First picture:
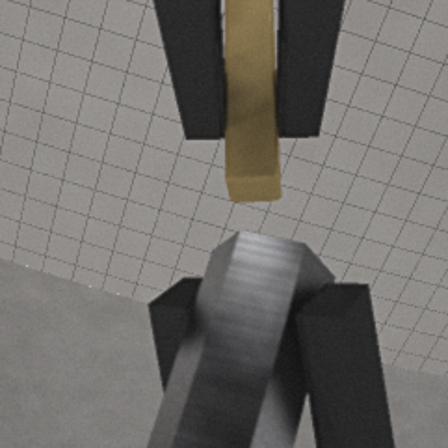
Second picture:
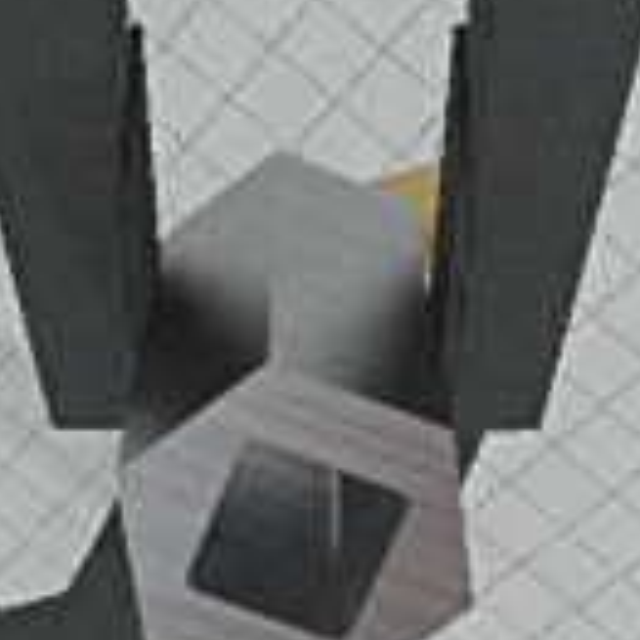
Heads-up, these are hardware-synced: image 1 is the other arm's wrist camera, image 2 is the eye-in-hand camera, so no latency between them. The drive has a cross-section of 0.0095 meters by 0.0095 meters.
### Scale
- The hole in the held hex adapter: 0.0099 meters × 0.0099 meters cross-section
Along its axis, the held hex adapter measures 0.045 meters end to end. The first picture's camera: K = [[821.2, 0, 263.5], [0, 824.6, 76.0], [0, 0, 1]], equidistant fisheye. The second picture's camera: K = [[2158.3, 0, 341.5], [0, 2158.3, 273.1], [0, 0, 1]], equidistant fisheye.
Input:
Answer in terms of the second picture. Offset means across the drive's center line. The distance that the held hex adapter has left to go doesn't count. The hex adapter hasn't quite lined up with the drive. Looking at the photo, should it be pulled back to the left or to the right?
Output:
It should be pulled back to the right.
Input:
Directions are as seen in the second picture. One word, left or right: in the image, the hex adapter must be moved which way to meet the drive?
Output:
right
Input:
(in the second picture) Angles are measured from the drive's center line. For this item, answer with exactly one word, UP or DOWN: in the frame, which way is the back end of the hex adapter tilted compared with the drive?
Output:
DOWN
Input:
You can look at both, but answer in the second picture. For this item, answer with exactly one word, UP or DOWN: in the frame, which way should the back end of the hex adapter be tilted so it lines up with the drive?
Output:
UP
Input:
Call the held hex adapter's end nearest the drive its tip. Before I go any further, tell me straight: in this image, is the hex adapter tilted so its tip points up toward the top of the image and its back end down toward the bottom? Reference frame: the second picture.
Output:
Yes
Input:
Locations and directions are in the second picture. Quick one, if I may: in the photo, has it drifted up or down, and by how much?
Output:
Down, 0.7 mm
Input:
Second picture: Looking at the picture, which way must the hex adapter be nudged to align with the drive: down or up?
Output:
Up
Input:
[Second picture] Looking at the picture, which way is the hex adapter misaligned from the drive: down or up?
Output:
Down
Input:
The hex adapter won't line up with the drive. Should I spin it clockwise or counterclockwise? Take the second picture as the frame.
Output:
Spin it 2° counterclockwise.
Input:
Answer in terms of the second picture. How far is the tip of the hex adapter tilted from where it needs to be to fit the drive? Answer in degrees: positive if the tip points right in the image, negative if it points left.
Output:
-12°
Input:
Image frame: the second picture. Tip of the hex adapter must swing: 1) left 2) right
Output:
2
